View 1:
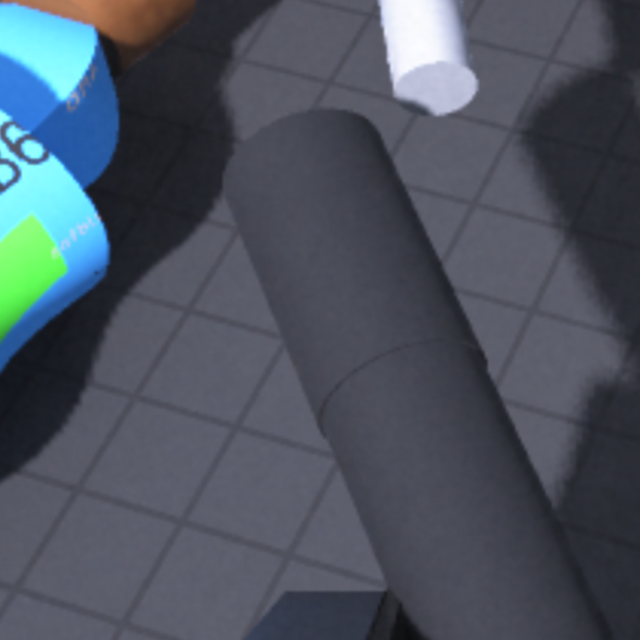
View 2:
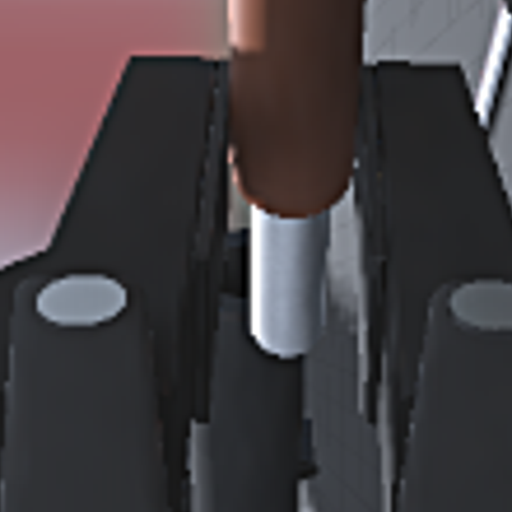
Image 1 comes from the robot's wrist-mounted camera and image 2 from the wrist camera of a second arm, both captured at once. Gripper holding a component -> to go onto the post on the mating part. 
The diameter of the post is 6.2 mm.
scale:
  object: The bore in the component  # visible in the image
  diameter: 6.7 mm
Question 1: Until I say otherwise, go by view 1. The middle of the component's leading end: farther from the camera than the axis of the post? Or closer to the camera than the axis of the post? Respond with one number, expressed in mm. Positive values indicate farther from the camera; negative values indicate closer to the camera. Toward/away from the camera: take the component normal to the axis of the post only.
-3.5
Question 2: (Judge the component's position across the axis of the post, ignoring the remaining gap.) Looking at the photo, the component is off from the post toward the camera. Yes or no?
Yes
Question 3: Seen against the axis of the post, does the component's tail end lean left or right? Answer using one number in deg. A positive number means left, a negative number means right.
-13
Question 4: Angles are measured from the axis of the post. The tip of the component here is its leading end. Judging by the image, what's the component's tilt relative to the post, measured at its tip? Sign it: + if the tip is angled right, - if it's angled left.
-13°
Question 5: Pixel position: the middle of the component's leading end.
(302, 163)
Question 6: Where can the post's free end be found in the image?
(436, 89)
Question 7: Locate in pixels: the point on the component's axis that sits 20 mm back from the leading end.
(400, 386)
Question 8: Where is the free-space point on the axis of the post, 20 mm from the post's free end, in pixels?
(475, 307)
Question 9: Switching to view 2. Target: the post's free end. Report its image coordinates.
(288, 323)
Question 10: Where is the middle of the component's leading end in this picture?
(243, 270)
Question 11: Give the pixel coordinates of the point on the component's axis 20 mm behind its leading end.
(245, 414)
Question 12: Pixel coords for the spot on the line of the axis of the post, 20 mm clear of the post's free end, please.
(285, 431)
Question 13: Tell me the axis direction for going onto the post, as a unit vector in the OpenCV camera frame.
[0.07, -0.69, -0.72]
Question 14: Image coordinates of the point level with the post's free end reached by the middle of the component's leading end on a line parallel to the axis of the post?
(242, 223)
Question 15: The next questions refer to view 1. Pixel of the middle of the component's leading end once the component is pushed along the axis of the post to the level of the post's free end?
(291, 78)
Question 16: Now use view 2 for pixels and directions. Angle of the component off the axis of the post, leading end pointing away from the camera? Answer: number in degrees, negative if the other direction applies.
13
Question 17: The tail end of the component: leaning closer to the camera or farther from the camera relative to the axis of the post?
closer
